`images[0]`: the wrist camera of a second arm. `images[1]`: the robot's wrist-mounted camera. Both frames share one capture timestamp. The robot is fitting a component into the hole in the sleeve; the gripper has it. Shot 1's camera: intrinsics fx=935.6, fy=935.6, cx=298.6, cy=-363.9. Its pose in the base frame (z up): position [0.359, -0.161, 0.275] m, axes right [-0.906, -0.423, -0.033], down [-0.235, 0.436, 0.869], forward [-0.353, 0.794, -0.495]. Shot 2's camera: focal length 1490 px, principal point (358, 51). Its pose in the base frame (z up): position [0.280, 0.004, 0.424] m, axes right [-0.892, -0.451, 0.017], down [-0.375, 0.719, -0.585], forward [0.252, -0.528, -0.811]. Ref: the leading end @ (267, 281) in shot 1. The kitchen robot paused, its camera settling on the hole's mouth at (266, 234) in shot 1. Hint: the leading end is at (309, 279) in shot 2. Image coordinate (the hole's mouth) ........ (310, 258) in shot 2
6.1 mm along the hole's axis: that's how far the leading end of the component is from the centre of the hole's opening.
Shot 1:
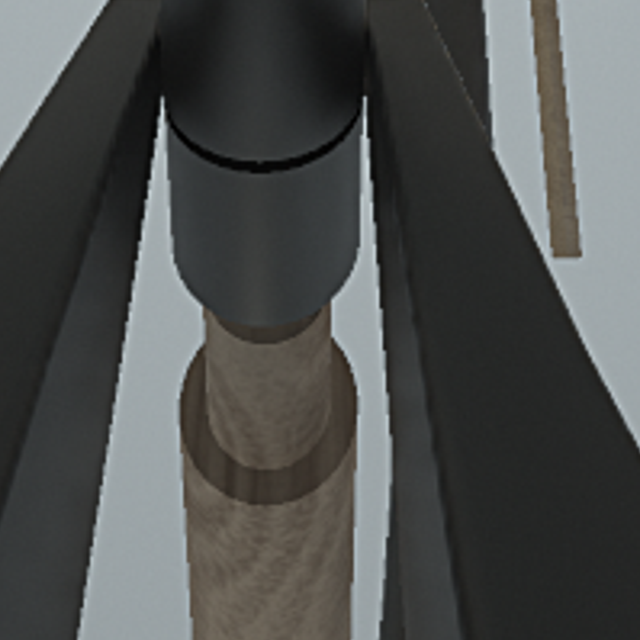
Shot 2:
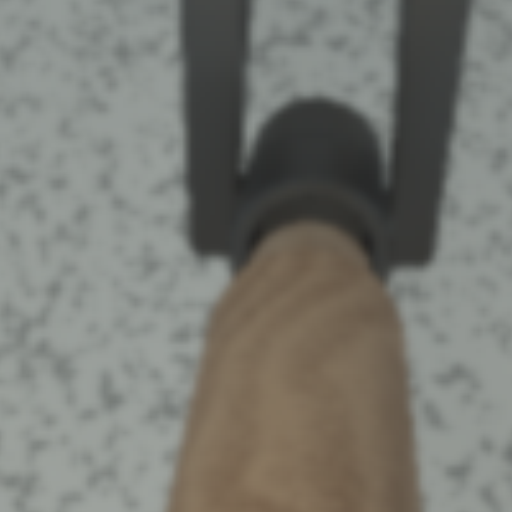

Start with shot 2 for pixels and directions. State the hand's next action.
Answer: It's lined up and straight, so guide it straight in.
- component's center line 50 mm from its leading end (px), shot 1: (271, 599)
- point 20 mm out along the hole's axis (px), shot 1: (268, 380)
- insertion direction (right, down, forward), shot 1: [0.00, -0.95, -0.31]
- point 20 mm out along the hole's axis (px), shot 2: (306, 332)
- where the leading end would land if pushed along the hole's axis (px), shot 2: (310, 258)
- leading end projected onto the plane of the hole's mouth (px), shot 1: (266, 234)
